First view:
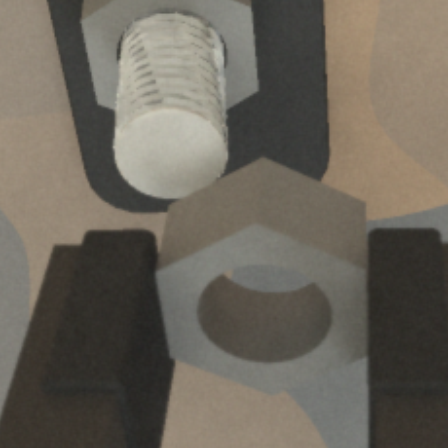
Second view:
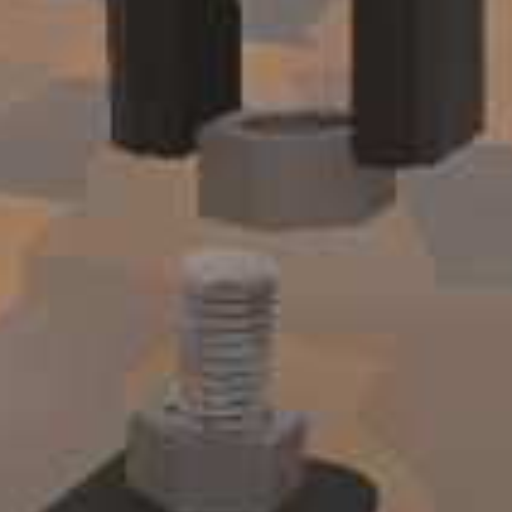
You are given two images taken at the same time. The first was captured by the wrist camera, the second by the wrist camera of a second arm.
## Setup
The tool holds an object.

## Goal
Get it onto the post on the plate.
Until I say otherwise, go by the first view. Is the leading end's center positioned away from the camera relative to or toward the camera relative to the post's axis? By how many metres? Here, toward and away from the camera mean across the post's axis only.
Away, 0.006 m

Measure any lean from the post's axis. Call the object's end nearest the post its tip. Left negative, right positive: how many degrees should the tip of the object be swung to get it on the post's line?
-7°

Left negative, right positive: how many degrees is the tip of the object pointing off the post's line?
7°

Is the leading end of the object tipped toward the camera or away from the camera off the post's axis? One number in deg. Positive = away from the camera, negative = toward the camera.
1

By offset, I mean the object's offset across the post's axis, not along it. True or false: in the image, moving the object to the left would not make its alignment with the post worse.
True

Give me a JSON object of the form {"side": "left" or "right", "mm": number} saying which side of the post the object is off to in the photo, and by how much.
{"side": "right", "mm": 13}
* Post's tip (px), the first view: (170, 157)
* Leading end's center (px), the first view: (271, 245)
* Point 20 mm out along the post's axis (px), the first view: (169, 252)
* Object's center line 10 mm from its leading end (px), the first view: (266, 296)
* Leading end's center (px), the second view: (296, 210)
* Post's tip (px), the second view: (230, 262)
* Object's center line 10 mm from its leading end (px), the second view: (295, 145)
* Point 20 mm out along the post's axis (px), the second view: (239, 142)
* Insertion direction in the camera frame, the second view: [-0.01, 0.93, 0.36]
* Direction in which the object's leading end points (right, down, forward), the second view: [0.08, 0.96, 0.28]
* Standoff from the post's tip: 0.013 m
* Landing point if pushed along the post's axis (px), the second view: (289, 289)
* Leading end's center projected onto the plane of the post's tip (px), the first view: (266, 187)

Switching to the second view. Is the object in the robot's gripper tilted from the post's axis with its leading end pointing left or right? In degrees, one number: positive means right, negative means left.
6
